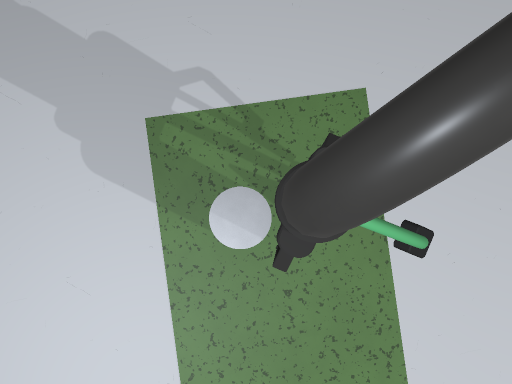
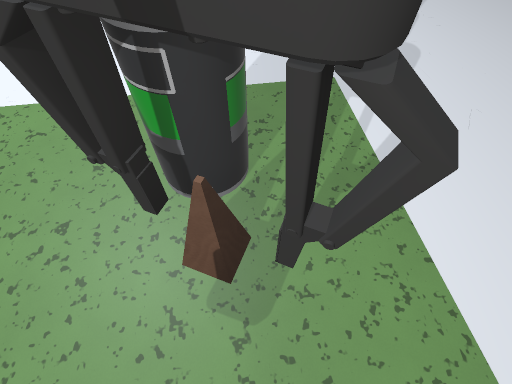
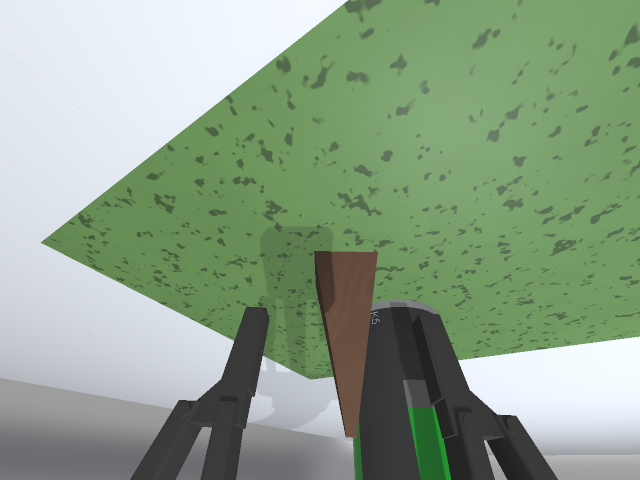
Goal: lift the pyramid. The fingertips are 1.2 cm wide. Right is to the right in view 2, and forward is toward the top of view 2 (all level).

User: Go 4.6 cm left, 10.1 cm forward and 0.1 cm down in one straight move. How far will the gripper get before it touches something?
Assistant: About 3.1 cm
